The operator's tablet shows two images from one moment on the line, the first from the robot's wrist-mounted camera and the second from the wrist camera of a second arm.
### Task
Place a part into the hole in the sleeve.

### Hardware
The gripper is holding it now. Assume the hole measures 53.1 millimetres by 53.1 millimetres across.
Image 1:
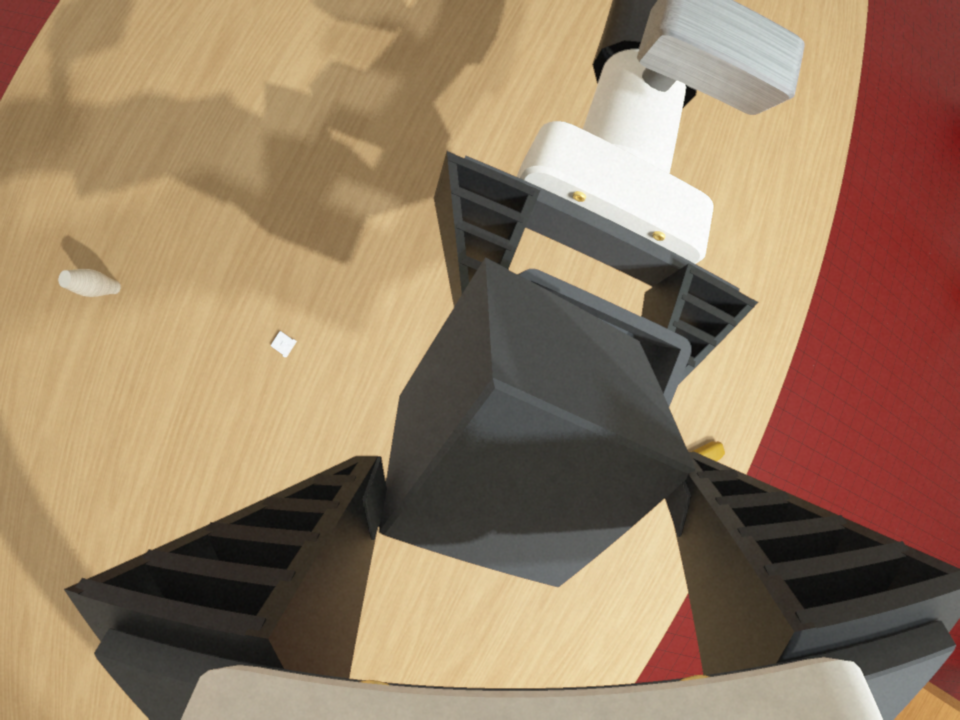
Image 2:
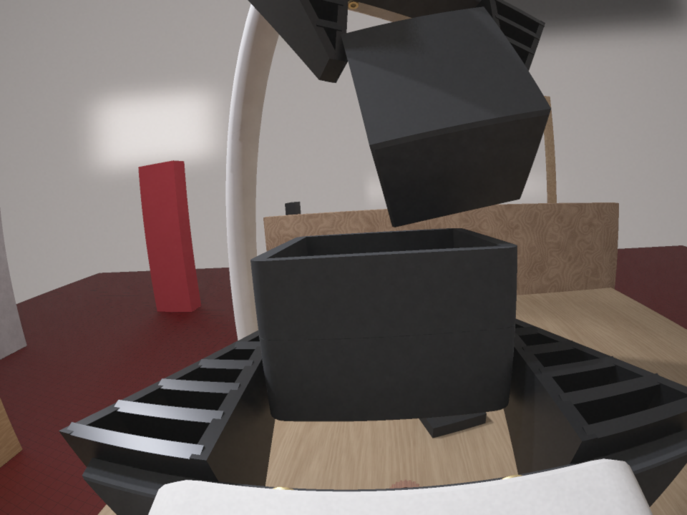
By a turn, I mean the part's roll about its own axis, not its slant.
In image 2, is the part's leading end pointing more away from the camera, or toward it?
toward
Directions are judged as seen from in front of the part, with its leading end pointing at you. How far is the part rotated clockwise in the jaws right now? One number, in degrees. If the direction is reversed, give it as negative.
-33
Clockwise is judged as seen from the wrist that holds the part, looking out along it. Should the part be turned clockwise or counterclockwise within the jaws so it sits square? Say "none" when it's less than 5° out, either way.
counterclockwise
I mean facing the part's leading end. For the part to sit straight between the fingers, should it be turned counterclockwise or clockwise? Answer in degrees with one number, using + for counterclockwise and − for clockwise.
-33
